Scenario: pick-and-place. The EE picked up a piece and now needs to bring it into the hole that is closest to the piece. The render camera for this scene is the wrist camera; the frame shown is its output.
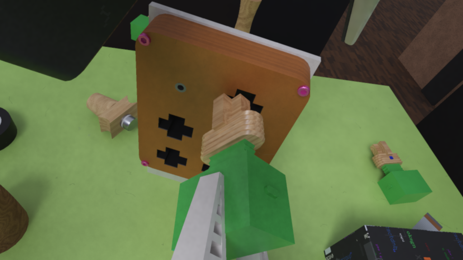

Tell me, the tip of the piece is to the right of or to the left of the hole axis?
left
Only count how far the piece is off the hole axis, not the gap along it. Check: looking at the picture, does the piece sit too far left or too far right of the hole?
Too far left
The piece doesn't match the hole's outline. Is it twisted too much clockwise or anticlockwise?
clockwise
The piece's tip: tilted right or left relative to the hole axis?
left
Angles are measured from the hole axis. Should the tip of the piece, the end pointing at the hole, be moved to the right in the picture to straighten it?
Yes
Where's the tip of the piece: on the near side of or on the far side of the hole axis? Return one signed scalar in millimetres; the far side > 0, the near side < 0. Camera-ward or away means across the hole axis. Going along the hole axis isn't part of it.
-4
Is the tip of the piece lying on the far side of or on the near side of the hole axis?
near side
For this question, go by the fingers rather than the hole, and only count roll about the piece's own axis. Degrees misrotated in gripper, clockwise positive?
-15°
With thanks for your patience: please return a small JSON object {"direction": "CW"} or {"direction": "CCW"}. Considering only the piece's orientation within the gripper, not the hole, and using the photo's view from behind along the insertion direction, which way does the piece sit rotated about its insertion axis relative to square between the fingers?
{"direction": "CCW"}
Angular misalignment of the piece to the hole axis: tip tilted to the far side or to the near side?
near side
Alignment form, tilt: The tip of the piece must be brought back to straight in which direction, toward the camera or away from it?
The tip must be brought back 2° away from the camera.
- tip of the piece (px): x=231, y=105
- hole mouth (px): x=241, y=106
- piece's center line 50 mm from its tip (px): x=231, y=184
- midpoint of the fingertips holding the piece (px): x=231, y=193
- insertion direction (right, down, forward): [0.20, -0.72, 0.67]
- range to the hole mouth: 16.4 cm
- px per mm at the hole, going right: 1.7
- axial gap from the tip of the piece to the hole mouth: 5 mm
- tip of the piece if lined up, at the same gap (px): x=239, y=113
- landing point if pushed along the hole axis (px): x=233, y=99
